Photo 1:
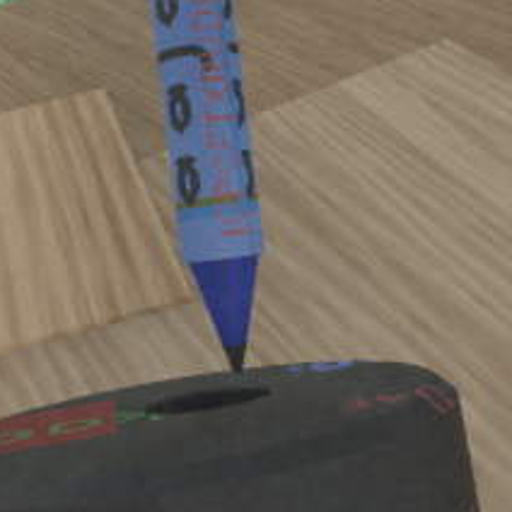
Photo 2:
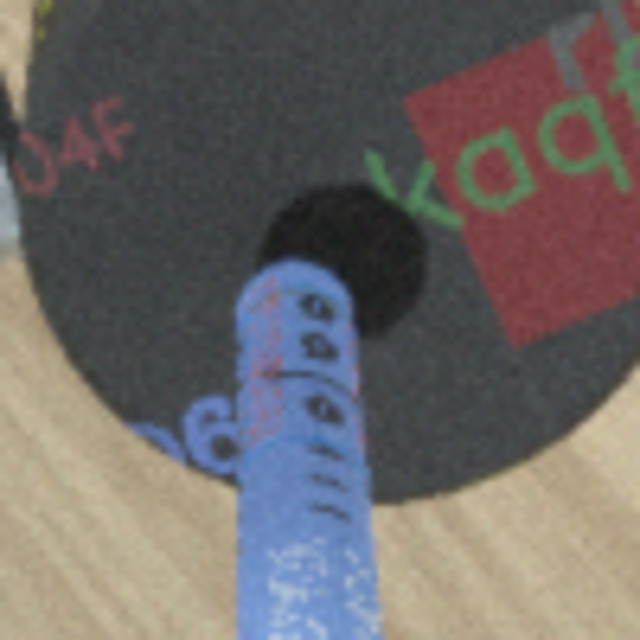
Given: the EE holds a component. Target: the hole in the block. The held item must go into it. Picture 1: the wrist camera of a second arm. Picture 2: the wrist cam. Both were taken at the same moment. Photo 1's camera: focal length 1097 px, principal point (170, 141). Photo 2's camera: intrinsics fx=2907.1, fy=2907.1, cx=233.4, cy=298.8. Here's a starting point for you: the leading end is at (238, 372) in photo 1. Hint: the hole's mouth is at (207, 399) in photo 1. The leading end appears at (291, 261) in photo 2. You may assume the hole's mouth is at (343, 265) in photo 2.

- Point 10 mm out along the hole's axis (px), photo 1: (189, 293)
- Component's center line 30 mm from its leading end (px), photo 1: (197, 51)
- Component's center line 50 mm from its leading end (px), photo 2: (306, 585)
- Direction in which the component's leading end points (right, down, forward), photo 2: [0.00, -0.37, 0.93]
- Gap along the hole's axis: 2.2 mm
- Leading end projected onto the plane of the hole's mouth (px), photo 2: (290, 250)
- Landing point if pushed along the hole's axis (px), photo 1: (242, 397)

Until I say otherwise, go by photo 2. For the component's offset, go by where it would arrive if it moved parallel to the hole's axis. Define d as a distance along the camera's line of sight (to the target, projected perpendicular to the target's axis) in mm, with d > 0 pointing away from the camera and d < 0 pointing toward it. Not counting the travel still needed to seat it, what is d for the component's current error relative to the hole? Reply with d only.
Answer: -1.8

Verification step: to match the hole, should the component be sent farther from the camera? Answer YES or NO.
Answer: YES

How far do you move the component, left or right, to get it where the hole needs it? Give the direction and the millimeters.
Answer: 3.6 mm right

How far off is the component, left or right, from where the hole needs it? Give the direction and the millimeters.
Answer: 3.6 mm left

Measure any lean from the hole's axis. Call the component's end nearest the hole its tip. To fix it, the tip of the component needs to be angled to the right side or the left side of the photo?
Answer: It needs to be angled to the left side.

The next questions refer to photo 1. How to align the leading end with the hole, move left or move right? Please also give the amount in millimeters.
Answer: Left, 3.2 mm

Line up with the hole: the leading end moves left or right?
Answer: Left
